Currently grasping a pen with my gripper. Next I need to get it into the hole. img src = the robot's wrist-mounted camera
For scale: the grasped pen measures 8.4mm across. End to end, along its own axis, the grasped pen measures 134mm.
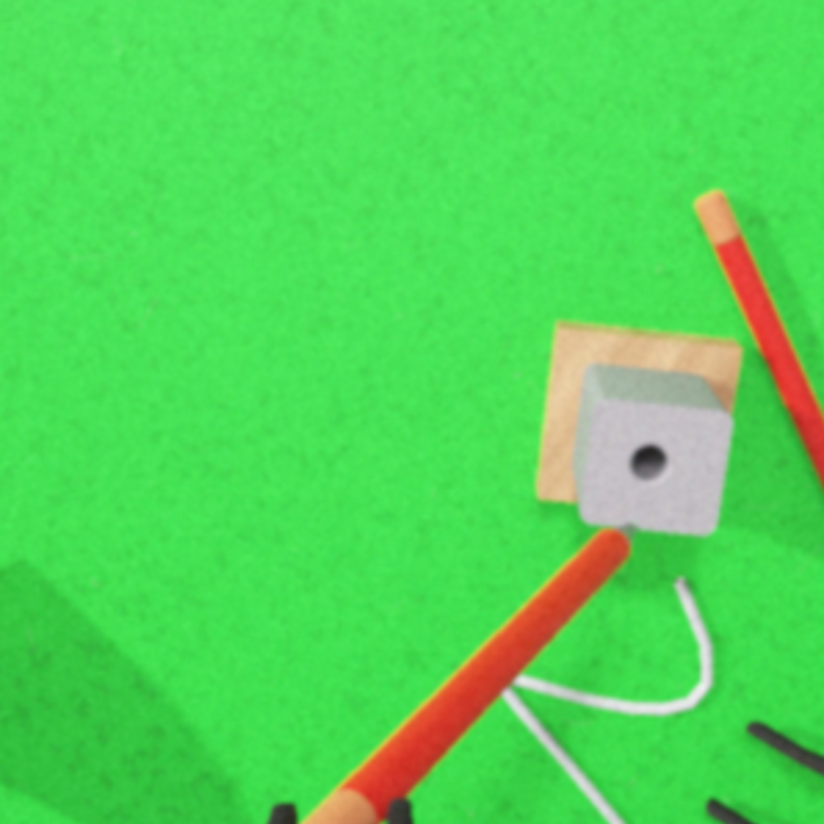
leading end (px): (637, 520)
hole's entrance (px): (650, 464)
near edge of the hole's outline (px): (644, 447)
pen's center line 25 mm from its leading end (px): (596, 563)
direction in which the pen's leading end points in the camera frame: [0.41, -0.33, 0.85]
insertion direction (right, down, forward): [-0.02, -0.28, 0.96]
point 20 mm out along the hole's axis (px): (659, 488)
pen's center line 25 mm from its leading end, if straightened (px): (649, 559)
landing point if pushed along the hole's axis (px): (625, 480)
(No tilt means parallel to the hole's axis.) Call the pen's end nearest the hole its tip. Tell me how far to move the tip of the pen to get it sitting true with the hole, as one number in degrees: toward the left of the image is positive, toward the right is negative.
25.3°
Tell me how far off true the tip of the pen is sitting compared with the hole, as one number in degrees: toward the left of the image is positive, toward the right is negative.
-25.3°
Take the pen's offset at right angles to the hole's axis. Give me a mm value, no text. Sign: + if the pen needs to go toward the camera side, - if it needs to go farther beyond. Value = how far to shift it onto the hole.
1.9
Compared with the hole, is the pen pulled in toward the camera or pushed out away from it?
Pushed out
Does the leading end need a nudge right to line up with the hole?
yes
